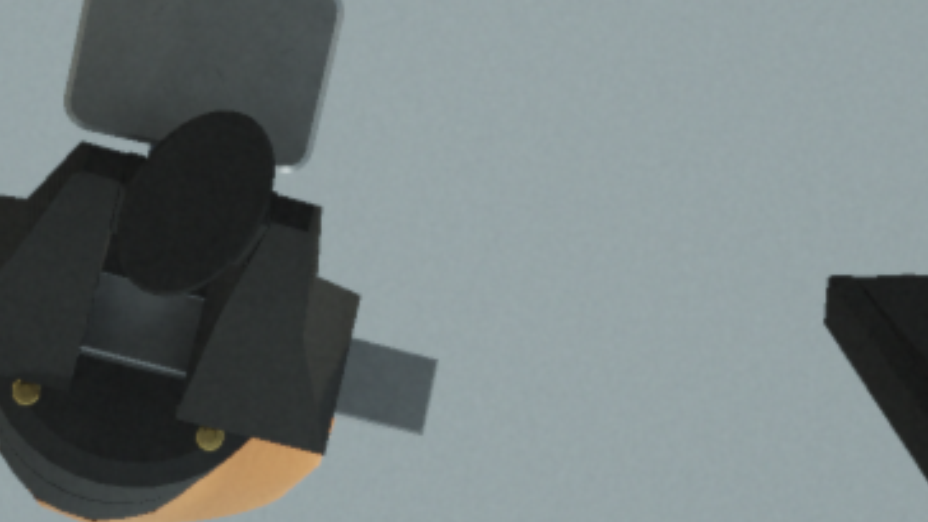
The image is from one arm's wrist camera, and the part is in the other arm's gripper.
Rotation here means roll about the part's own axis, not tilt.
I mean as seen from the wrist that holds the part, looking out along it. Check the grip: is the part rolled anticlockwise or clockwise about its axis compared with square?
Anticlockwise

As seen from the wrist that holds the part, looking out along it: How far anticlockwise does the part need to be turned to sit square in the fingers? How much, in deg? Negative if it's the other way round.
-18

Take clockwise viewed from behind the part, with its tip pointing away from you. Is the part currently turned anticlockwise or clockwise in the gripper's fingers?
Anticlockwise
